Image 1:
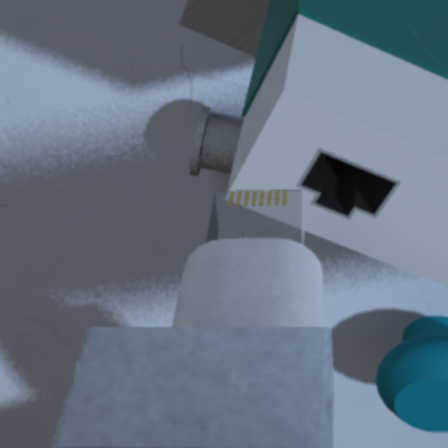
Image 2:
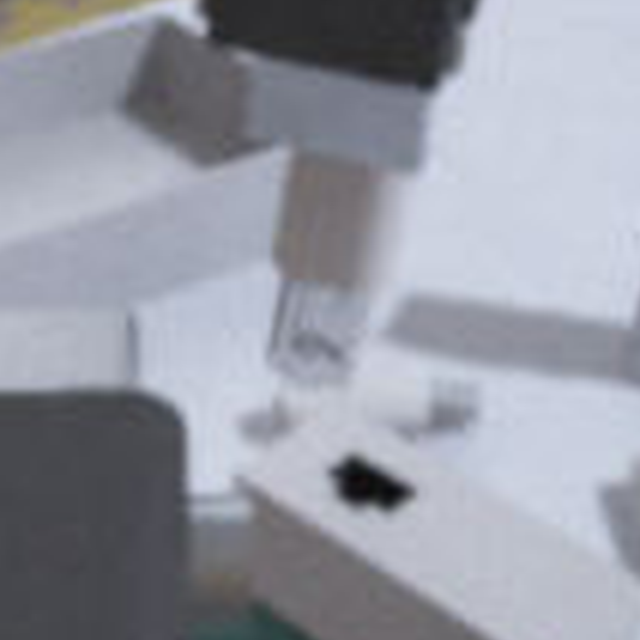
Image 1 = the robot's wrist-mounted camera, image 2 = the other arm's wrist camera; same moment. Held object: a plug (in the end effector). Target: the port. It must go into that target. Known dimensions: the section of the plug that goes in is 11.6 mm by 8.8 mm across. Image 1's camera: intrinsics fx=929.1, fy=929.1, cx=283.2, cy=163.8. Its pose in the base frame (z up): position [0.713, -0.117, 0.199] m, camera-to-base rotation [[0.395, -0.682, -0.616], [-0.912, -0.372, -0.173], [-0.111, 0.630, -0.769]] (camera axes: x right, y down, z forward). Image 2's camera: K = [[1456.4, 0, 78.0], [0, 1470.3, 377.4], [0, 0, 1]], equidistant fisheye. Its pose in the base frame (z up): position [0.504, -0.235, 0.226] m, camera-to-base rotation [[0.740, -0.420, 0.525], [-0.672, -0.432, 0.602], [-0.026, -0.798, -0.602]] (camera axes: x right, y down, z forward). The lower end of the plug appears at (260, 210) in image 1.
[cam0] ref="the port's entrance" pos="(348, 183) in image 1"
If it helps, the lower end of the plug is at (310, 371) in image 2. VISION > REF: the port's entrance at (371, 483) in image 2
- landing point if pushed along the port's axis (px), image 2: (303, 442)
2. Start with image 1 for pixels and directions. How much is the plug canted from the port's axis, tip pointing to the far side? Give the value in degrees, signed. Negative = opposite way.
10
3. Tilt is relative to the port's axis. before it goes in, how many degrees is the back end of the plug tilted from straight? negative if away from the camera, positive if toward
+10°
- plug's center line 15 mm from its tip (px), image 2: (331, 272)
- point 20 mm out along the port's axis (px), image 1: (339, 283)
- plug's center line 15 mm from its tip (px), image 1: (253, 278)
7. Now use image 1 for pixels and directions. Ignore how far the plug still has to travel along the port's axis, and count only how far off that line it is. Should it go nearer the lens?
No
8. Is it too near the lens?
Yes
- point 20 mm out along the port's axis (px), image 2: (386, 364)
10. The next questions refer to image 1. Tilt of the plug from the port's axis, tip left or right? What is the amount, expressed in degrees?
left, 4°
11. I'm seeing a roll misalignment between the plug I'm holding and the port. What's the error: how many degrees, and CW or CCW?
27° CCW
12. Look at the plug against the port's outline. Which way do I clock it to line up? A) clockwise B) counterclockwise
A
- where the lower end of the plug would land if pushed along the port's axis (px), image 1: (271, 152)
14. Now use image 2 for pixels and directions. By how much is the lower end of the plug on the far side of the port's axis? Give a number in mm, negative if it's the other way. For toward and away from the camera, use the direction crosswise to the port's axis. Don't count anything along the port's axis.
7.1
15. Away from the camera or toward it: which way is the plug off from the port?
away
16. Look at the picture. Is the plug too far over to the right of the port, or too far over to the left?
left
